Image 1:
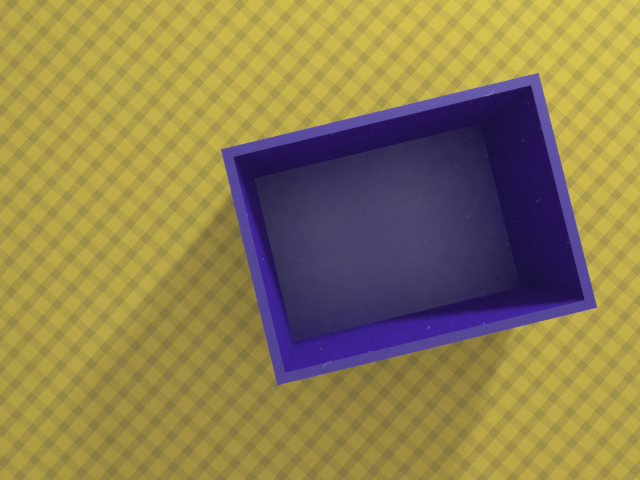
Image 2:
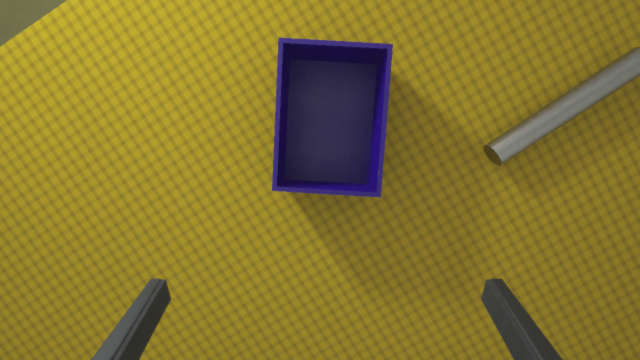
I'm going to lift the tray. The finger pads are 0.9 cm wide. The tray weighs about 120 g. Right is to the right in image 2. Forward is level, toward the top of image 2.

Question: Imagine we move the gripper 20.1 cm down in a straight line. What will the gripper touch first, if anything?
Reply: Nothing
